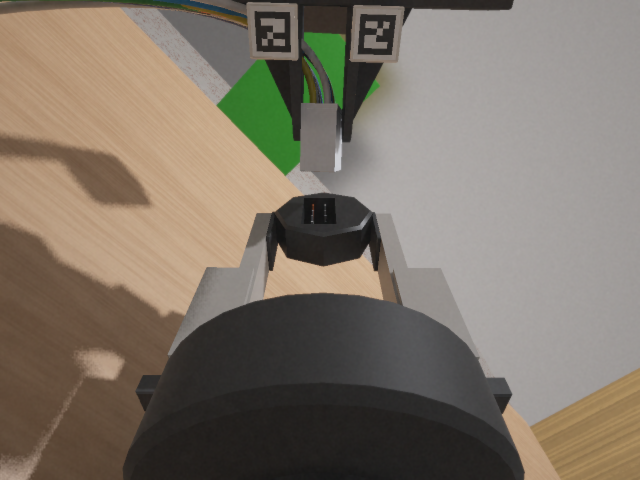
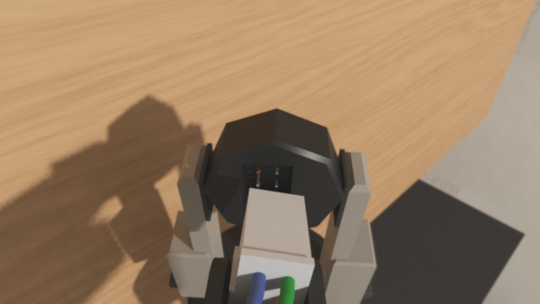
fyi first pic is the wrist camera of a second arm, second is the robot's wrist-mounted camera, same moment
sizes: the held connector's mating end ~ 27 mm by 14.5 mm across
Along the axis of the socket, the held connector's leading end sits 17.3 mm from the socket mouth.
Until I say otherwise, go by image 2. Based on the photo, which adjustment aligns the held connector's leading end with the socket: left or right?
left
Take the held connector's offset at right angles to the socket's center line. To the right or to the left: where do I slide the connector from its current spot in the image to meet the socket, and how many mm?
To the left, 1.2 mm
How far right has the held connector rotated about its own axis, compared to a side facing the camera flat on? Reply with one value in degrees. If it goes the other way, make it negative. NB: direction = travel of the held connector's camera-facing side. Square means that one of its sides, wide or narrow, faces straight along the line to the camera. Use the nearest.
8
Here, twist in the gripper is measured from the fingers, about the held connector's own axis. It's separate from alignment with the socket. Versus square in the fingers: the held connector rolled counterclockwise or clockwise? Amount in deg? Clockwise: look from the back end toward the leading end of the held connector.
clockwise, 8°
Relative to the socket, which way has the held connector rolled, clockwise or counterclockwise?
clockwise
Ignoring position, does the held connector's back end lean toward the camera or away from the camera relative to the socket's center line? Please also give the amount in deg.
toward, 17°
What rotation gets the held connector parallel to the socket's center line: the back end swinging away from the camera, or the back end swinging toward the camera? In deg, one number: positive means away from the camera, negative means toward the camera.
17
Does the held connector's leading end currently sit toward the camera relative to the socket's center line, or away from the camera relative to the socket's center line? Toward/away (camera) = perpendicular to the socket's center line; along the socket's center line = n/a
toward
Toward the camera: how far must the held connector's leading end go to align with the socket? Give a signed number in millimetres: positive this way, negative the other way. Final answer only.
-4.8
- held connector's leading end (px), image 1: [321, 170]
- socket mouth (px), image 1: [319, 210]
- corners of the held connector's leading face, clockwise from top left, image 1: [300, 171], [311, 169], [340, 170], [334, 172]
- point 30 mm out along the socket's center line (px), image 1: [318, 145]
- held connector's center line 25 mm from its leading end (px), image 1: [323, 112]
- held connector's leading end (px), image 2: [268, 232]
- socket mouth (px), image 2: [266, 195]
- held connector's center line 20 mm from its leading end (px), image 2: [266, 286]
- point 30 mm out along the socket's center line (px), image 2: [260, 282]
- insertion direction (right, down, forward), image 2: [0.05, -0.68, 0.73]
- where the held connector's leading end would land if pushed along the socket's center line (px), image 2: [271, 186]
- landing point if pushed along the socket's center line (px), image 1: [321, 205]
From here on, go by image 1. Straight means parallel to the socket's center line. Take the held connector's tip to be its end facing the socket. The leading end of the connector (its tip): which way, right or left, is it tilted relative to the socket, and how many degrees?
Left, 2°
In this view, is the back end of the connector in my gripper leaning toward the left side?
No
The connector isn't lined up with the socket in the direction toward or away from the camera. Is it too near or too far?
Too far
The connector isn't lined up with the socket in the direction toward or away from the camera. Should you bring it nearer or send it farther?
Nearer
